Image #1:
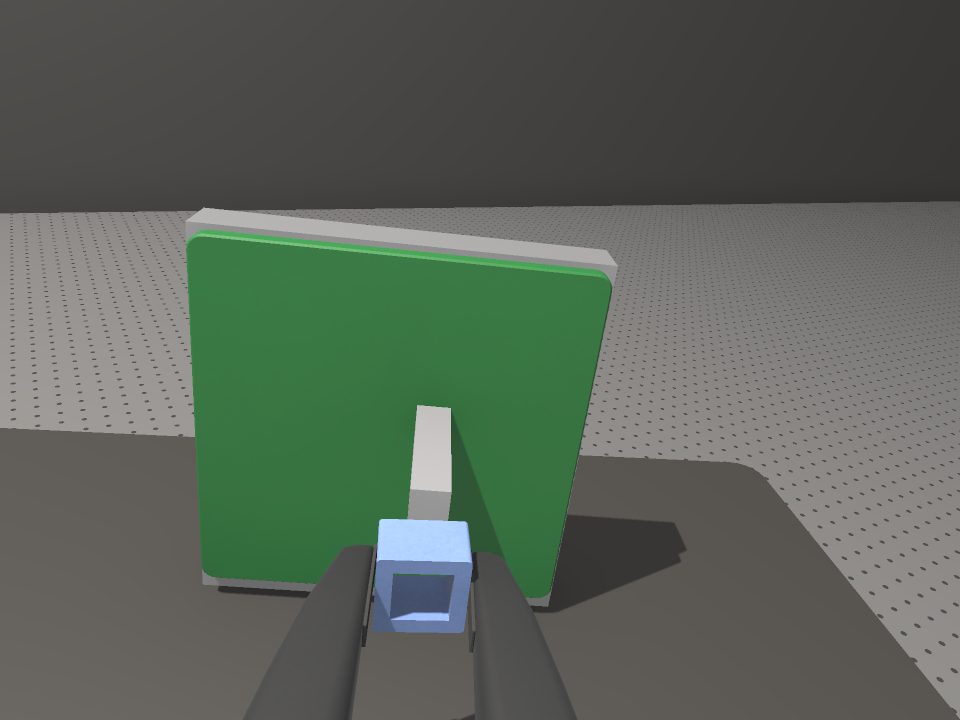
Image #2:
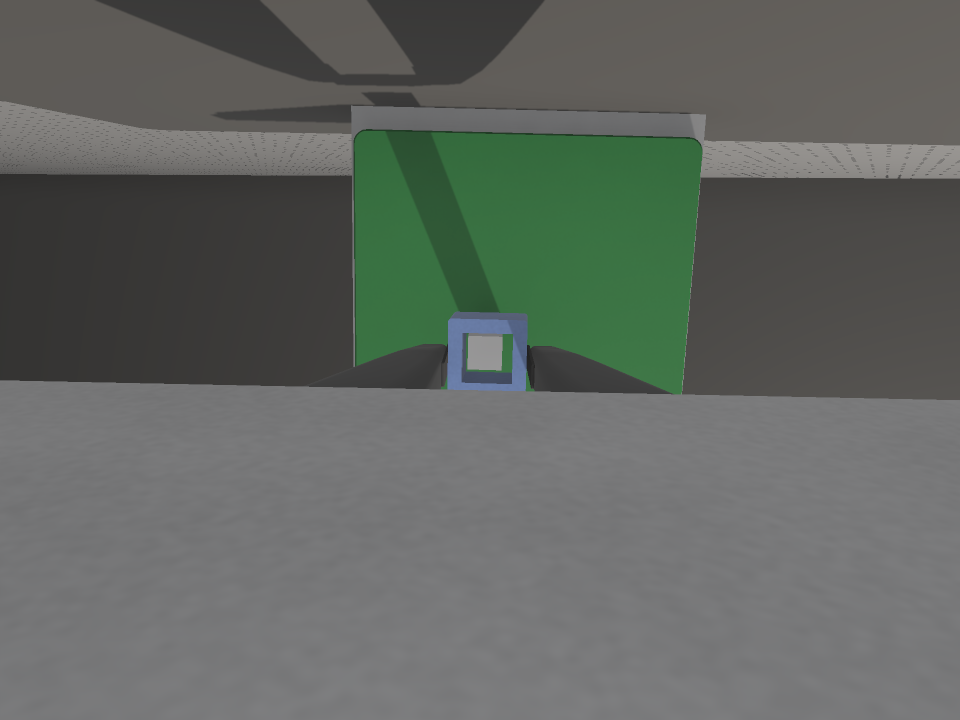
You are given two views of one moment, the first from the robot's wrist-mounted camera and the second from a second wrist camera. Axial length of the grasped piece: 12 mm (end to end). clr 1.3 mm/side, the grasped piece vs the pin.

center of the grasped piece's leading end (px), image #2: (489, 348)
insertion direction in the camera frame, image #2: [0.02, -0.20, 0.98]
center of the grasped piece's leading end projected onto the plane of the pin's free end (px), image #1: (422, 520)
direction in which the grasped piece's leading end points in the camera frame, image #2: [0.07, -0.19, 0.98]
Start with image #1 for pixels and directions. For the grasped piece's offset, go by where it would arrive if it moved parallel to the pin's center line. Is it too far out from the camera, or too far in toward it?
Too far out from the camera, 3.4 mm.
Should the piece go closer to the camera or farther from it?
Closer
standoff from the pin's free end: 11.4 mm
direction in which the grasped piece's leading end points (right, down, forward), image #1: [-0.08, -0.43, 0.90]
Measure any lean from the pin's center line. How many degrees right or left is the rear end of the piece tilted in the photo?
3° right.
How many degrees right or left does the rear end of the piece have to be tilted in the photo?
3° left.
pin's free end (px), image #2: (485, 353)
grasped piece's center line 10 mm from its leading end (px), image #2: (487, 356)
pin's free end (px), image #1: (429, 507)
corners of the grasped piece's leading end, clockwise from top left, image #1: (379, 517), (468, 520), (459, 588), (374, 586)
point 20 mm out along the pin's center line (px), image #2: (484, 370)
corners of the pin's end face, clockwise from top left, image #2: (468, 335), (502, 336), (501, 370), (467, 369)
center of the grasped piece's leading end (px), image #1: (420, 554)
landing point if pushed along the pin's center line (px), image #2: (489, 340)
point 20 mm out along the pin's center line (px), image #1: (426, 569)
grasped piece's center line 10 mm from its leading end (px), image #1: (421, 588)
